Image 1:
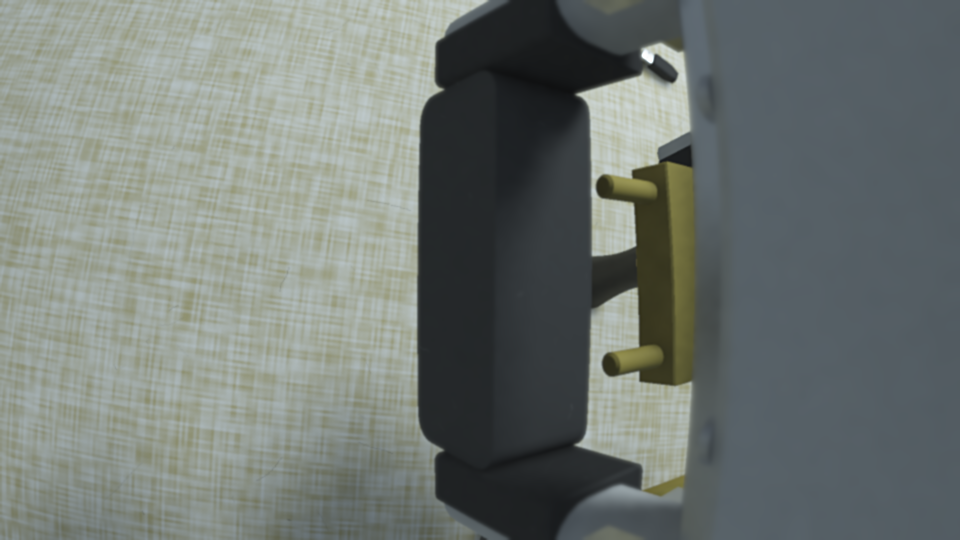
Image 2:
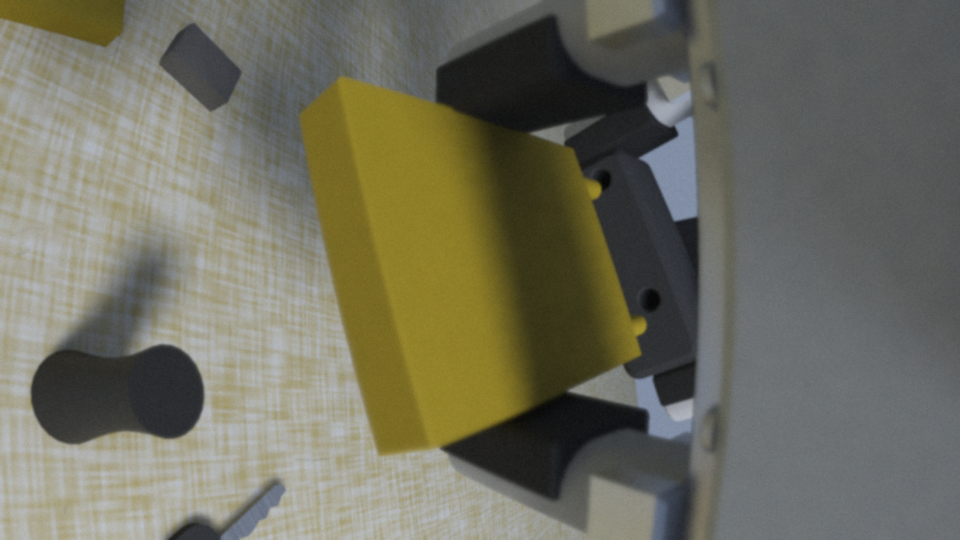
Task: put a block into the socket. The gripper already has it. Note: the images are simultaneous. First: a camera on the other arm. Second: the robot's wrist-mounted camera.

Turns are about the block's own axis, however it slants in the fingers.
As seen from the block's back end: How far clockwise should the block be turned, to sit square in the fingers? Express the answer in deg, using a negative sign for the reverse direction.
19

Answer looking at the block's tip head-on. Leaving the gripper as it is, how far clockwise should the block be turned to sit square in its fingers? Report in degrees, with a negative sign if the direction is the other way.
-19
